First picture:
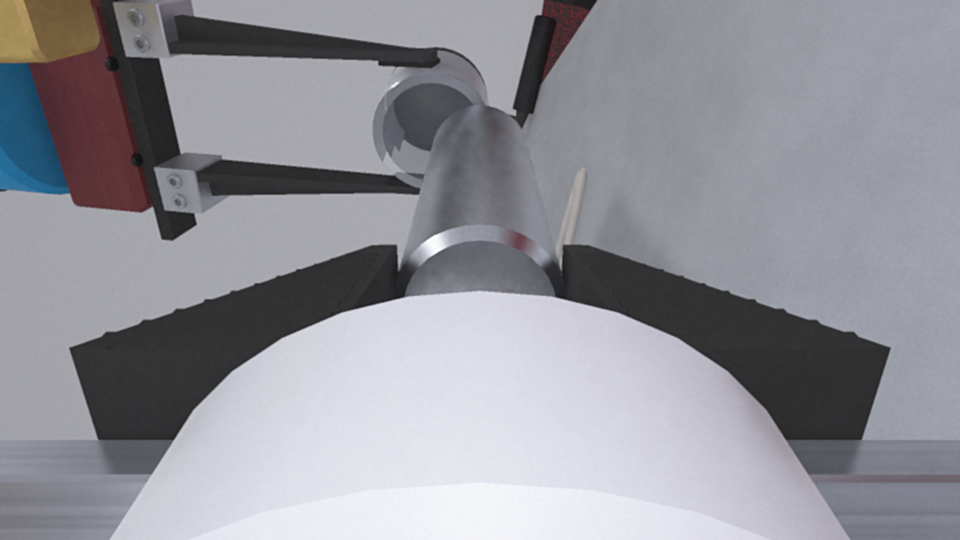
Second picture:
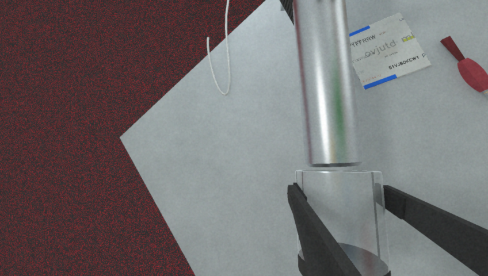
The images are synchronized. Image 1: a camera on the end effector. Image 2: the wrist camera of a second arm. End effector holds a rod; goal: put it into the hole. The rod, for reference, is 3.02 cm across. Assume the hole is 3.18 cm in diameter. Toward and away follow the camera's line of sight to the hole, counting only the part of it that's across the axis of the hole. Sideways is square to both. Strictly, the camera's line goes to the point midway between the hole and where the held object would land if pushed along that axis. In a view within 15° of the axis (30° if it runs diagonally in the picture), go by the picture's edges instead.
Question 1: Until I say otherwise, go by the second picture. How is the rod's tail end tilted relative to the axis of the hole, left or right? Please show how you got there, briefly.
Tip at [332, 165]
50 mm back along its center line: [325, 81]
If it were straight, that would be at [328, 82]
The difference has a component of 3.2 px left
At about 1.82 px/mm, that's 3.2 / 1.82 = 1.8 mm
Its tail end leans asin(1.8 / 50) = 2° that way, so its tip points right
=> Left
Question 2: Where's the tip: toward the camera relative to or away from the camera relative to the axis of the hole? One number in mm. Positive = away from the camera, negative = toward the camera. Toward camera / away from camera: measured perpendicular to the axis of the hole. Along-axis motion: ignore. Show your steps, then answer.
The second picture: tip at [332, 165], hole at [335, 170]
The first picture: tip at [479, 151], hole at [432, 133]
Let g be the gap along the axis, d the offset away from the second picture's camera, and s the offset to the right in the second picture
s ≈ -0.9 mm
In the second picture it looks 2.7 mm out along the axis: 1.0 g + 0.02 d = 2.7
In the first picture it looks 15.6 mm across the axis (right is positive): 0.97 d - 0.24 s = 15.6
Solving: g = 2.4 mm, d = 15.9 mm
=> 15.9
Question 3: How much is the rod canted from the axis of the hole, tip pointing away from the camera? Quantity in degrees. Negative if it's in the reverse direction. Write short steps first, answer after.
If it were straight, the rod would be seen about 90° from end-on
It's seen about 87° from end-on
Its tail end leans 90 - 87 = 3° toward the camera, so its tip points away from the camera
=> 3
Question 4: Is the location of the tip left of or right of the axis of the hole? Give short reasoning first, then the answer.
Tip at [332, 165], hole at [335, 170]
Gap along the axis ≈ 2.3 mm
Pushed straight in, it lands at [333, 170]
Its miss has a component of 1.9 px left
Scale that way ≈ 2.06 px/mm
Offset = 1.9 / 2.06 = 0.9 mm
=> Left
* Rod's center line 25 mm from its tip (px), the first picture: [479, 174]
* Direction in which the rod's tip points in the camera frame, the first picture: [0.00, -0.42, 0.91]
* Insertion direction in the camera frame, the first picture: [-0.03, -0.47, 0.88]
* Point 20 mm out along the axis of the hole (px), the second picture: [332, 130]
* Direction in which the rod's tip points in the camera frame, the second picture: [0.05, 0.99, -0.11]
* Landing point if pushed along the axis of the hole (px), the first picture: [479, 149]
